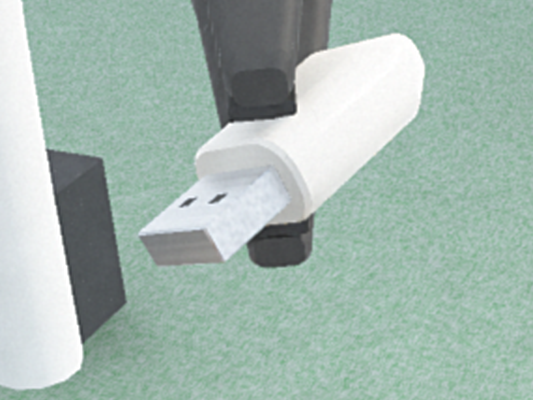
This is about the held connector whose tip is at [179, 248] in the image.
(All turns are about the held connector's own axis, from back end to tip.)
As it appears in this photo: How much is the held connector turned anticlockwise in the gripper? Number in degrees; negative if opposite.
26

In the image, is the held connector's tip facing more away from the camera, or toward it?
Toward

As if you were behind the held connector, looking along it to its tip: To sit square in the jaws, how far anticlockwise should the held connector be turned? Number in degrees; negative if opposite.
26
